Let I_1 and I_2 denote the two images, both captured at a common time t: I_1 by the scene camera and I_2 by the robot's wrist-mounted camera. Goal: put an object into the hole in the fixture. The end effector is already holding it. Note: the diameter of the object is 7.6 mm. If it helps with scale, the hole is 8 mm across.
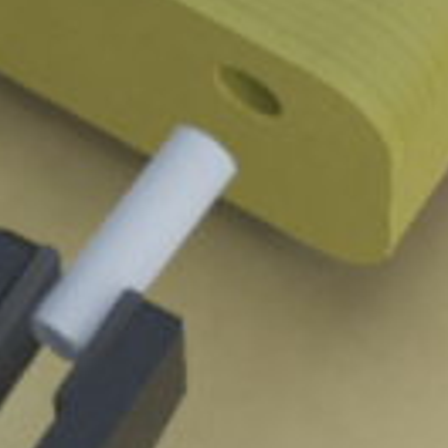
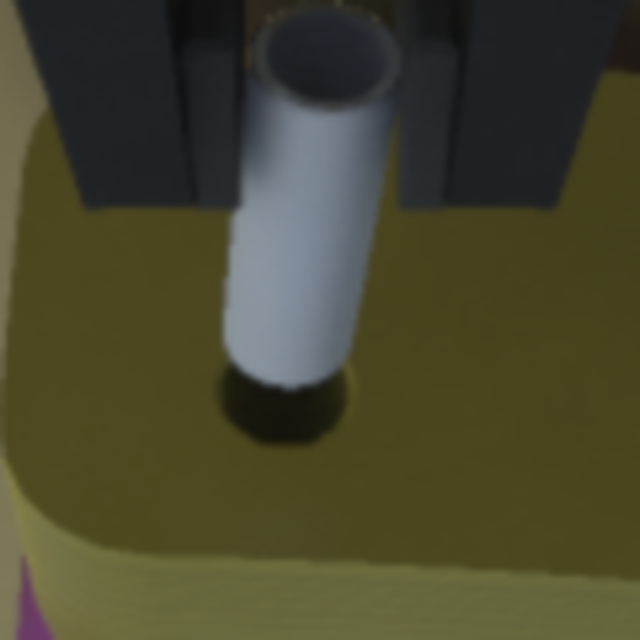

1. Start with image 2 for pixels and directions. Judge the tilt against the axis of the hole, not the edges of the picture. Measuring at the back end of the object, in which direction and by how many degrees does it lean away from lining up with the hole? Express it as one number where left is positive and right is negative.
-2.6°

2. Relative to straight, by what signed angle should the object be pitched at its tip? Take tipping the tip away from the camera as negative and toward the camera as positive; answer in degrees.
-2.3°

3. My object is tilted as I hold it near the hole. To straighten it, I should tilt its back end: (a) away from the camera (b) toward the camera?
b

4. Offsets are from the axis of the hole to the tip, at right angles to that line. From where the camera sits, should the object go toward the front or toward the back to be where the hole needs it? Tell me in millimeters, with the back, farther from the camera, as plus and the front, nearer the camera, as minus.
+0.7 mm

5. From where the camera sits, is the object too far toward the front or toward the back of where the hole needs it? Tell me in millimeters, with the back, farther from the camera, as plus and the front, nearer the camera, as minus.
-0.7 mm

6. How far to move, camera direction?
0.7 mm away from the camera.
